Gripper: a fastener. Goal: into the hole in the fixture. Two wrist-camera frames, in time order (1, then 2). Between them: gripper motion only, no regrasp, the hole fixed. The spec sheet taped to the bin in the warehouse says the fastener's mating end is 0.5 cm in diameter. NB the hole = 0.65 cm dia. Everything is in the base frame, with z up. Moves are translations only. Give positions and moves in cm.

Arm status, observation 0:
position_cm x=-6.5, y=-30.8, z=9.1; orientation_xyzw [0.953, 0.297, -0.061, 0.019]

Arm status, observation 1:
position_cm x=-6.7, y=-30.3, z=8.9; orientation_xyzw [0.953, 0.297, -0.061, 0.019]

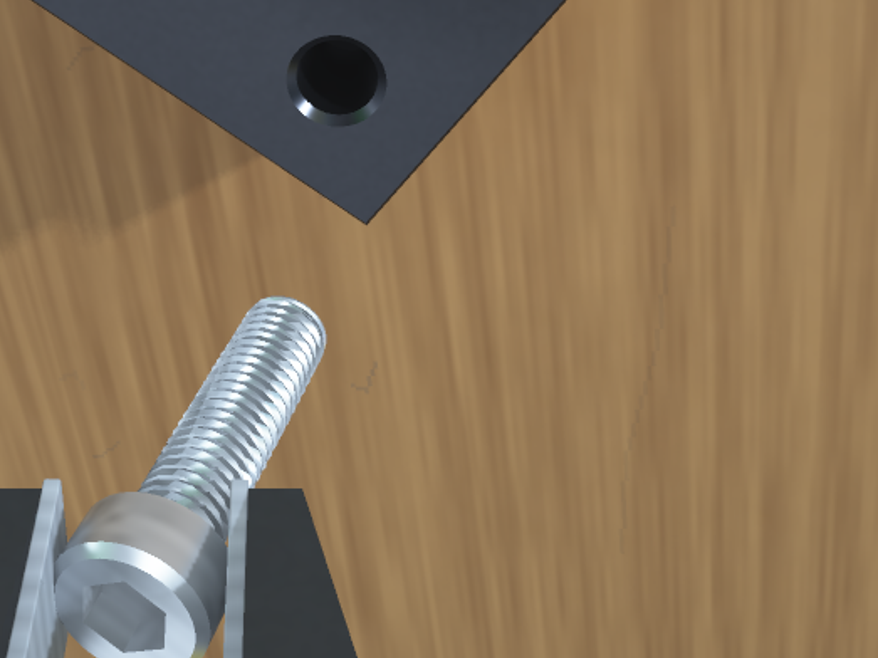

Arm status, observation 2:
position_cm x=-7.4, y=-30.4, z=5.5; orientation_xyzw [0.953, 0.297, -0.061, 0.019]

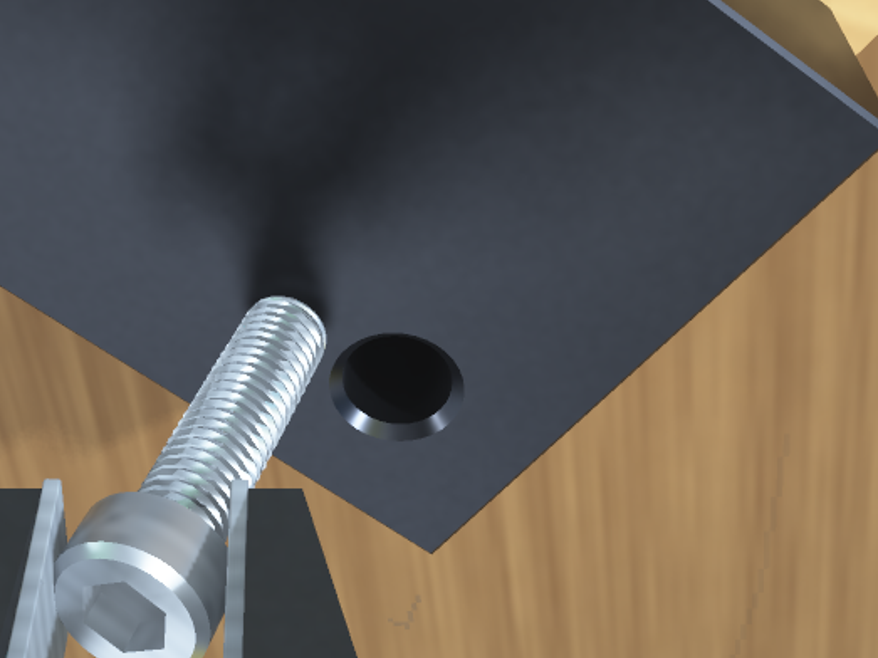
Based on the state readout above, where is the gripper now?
x=-7.4, y=-30.4, z=5.5
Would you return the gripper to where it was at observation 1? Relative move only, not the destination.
x=0.7, y=0.1, z=3.4
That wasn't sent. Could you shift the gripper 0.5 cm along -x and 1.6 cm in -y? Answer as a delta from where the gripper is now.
x=-0.5, y=-1.6, z=0.0
